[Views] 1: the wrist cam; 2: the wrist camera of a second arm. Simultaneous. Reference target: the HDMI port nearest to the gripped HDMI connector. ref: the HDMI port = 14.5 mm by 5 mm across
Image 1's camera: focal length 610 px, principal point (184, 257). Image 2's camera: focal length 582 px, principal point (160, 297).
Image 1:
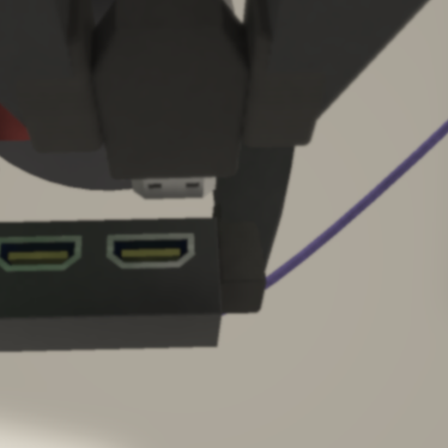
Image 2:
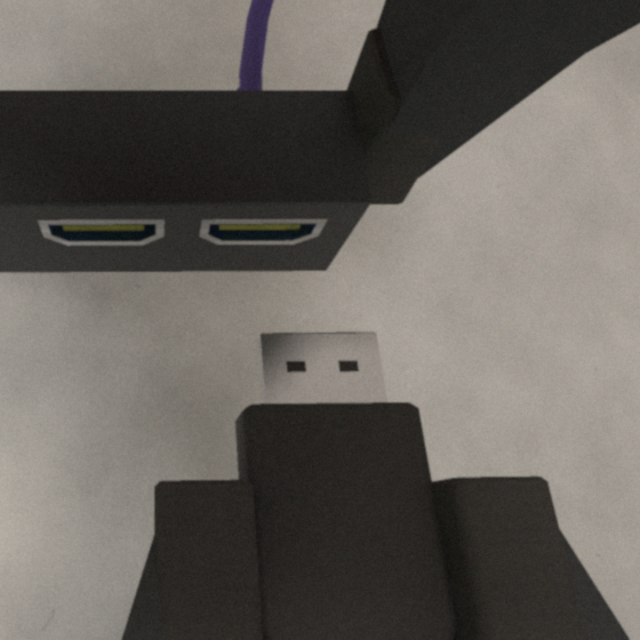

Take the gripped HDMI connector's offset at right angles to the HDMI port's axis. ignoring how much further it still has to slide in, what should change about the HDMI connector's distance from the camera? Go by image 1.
make it closer
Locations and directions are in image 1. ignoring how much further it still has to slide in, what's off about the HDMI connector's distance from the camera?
it's too far
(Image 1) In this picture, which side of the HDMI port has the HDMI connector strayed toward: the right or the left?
It has strayed toward the right.
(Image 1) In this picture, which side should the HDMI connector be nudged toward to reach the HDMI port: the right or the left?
It should be nudged toward the left.
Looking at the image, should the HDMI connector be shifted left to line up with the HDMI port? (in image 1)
Yes
